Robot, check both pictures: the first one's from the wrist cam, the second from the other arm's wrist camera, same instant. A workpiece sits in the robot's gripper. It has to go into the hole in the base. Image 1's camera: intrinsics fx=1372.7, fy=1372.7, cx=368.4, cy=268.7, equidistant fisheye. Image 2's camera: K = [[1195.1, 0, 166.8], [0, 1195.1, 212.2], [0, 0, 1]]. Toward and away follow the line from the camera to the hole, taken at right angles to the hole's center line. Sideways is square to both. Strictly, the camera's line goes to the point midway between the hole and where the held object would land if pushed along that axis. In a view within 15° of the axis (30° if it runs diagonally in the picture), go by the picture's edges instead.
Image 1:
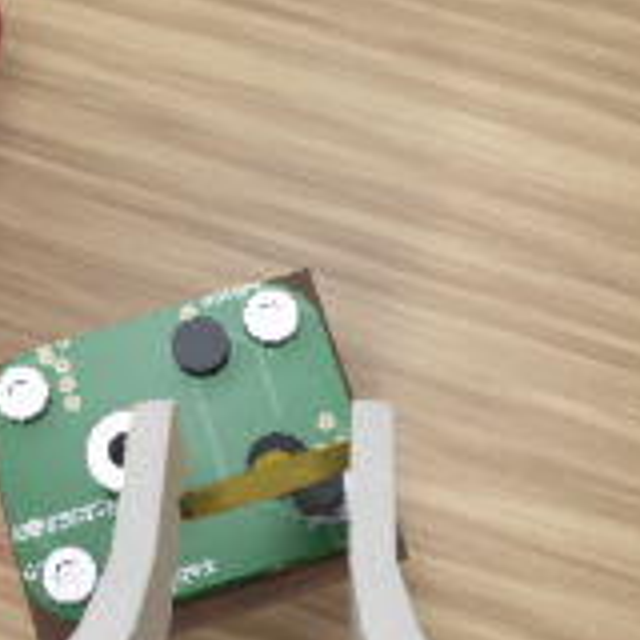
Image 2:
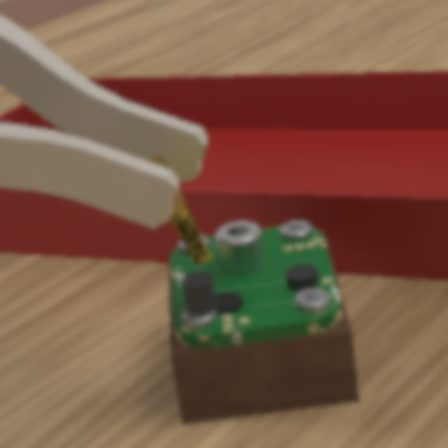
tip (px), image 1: [278, 468]
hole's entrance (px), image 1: [127, 450]
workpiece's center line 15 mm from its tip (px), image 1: [266, 480]
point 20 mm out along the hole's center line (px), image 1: [92, 394]
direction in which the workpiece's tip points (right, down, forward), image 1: [0.01, 0.07, 1.00]
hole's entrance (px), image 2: [237, 231]
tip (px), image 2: [202, 259]
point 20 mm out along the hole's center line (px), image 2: [225, 142]
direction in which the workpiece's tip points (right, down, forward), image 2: [0.45, 0.85, 0.28]
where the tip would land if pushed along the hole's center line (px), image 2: [204, 270]
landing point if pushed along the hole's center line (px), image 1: [279, 473]

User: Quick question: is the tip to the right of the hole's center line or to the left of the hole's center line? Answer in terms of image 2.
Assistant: left

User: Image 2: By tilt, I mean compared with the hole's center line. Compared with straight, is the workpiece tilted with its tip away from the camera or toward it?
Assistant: It's tilted with its tip toward the camera.

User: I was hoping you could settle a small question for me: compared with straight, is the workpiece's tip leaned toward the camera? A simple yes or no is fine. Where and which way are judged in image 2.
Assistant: Yes

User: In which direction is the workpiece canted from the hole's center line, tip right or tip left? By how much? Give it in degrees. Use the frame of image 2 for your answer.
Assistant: 17.7° right

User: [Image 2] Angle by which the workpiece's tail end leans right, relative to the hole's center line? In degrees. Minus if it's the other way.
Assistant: -17.7

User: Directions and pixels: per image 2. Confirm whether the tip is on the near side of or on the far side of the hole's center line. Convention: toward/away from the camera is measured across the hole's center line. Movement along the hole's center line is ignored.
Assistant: near side

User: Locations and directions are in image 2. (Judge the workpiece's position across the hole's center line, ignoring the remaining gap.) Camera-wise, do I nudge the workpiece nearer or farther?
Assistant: farther
